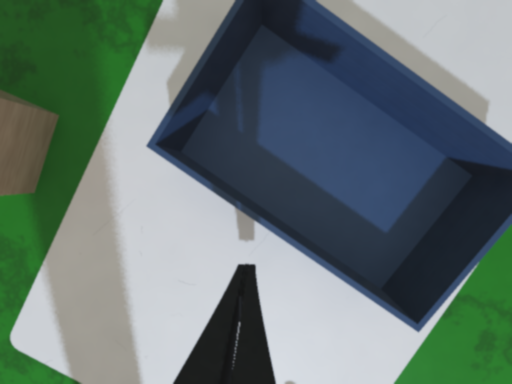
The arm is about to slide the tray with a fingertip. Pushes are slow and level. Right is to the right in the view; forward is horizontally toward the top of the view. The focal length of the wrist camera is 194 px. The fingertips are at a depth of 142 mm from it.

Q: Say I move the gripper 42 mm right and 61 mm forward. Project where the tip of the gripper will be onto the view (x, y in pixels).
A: (306, 190)

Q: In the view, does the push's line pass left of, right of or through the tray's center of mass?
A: Through it

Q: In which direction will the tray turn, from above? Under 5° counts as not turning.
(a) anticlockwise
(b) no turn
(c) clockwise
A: b
